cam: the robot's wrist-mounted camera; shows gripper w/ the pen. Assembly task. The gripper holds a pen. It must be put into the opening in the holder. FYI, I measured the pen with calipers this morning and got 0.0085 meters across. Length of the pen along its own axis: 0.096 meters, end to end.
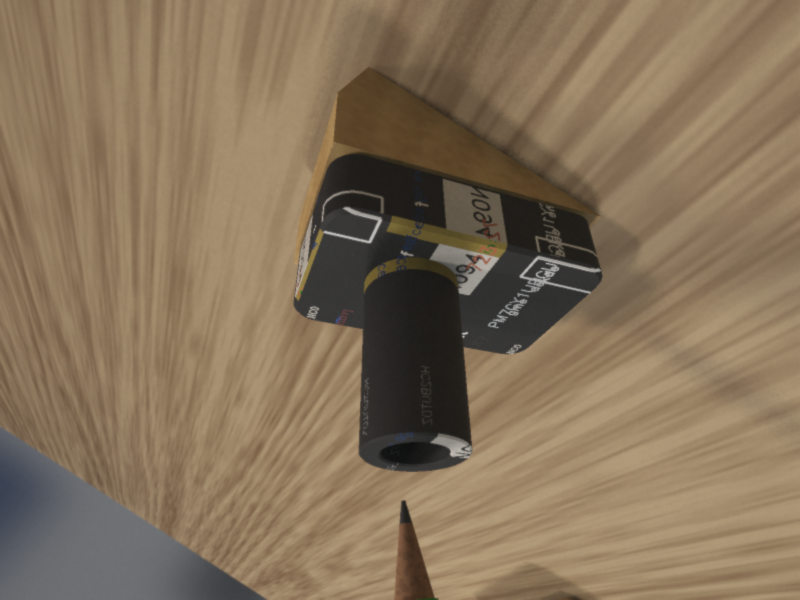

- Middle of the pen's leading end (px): (403, 500)
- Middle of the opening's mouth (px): (415, 455)
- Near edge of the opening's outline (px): (415, 442)
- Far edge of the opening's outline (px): (415, 466)
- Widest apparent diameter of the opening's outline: 71 px
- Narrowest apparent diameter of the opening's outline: 23 px
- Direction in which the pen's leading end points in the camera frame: [-0.11, -0.84, 0.52]
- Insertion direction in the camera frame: [-0.01, -0.83, 0.56]
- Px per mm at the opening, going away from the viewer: 1.7
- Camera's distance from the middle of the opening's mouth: 10.9 cm
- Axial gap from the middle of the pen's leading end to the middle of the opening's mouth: 7 mm
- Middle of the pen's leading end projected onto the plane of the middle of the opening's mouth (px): (402, 461)
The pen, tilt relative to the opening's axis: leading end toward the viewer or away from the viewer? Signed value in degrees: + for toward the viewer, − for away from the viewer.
3
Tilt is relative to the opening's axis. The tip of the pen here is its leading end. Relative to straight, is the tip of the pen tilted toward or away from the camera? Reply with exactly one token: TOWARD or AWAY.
TOWARD
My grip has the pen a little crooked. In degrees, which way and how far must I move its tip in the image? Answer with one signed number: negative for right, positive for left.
-6°
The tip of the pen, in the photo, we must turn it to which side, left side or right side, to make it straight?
right
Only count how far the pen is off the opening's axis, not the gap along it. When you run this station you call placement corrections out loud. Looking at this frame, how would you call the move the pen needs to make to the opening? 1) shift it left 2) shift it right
2
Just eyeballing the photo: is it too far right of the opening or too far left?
It's too far left.
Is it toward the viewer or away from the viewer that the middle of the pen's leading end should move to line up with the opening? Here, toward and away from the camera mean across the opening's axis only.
Toward
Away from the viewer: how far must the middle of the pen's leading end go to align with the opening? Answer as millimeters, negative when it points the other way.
-4
